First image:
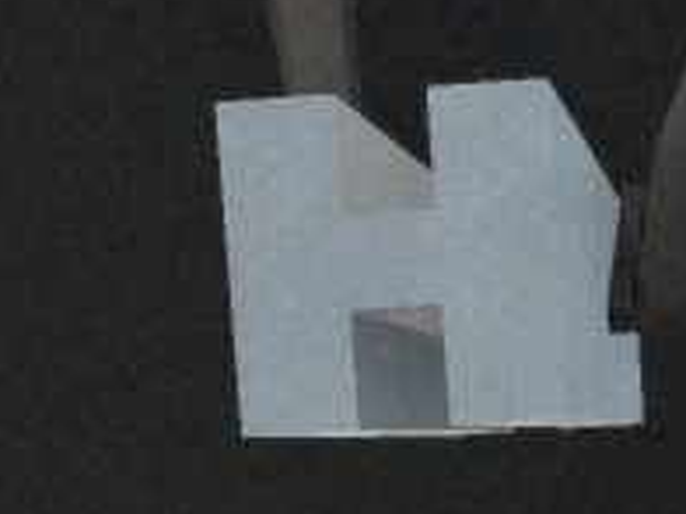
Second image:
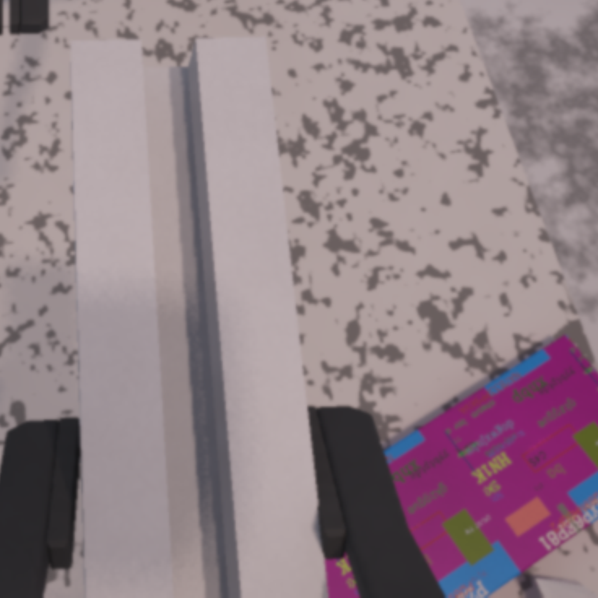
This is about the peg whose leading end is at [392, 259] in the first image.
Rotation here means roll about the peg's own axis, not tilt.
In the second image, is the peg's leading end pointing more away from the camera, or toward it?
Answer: Away
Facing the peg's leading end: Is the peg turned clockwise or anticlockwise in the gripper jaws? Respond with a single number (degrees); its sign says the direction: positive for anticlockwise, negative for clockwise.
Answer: +7
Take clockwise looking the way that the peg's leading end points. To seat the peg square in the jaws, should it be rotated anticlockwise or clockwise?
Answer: Anticlockwise
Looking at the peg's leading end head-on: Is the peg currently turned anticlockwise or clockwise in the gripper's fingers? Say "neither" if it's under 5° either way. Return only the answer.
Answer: Anticlockwise
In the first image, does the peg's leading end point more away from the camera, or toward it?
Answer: Toward
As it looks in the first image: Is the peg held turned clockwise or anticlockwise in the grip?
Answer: Anticlockwise
